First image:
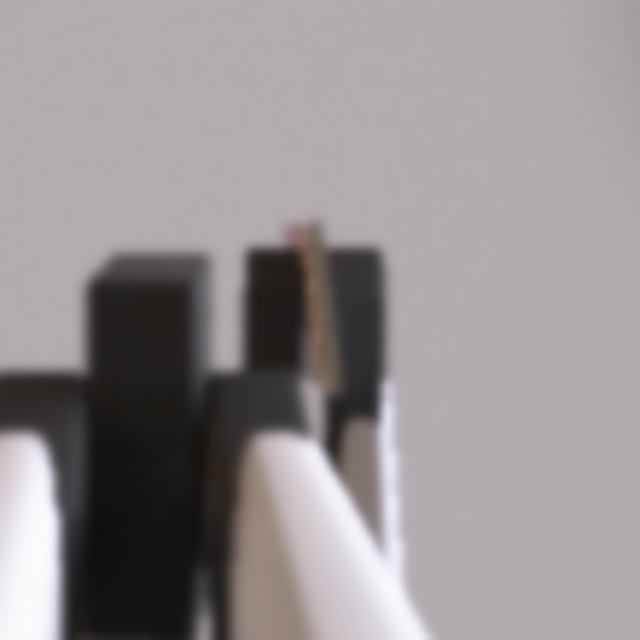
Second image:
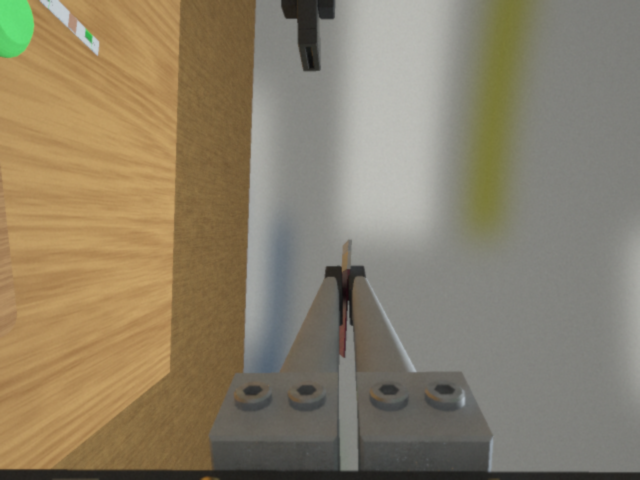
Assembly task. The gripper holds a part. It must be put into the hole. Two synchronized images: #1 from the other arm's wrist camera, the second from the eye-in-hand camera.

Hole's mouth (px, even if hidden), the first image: (160, 414)
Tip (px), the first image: (326, 307)
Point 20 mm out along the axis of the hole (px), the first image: (173, 381)
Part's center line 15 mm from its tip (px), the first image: (312, 304)
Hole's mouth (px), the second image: (309, 58)
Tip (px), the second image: (347, 242)
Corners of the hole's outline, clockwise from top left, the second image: (305, 47), (310, 47), (314, 68), (309, 69)
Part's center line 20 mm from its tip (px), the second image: (344, 299)
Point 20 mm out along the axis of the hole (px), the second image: (310, 111)
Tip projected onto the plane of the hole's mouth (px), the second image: (343, 59)
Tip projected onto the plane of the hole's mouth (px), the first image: (339, 393)
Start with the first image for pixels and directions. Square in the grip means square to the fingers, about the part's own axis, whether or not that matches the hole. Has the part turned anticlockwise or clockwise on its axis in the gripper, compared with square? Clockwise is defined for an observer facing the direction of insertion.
Clockwise
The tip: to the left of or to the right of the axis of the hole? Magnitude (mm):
12 mm right
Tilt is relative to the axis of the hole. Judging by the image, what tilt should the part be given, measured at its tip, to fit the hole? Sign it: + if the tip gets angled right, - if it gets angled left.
-4°
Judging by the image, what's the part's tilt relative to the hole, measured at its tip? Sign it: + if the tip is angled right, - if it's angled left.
4°
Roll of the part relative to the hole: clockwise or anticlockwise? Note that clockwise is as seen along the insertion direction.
Clockwise
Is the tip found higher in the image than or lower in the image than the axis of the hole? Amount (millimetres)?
1 mm higher
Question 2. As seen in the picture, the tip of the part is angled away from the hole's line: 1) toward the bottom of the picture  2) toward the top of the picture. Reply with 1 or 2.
2
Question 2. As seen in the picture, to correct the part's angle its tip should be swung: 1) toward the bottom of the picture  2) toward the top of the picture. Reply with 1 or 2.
1
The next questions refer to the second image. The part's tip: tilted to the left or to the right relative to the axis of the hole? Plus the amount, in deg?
4° right
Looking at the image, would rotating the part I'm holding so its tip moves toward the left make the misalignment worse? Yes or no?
No
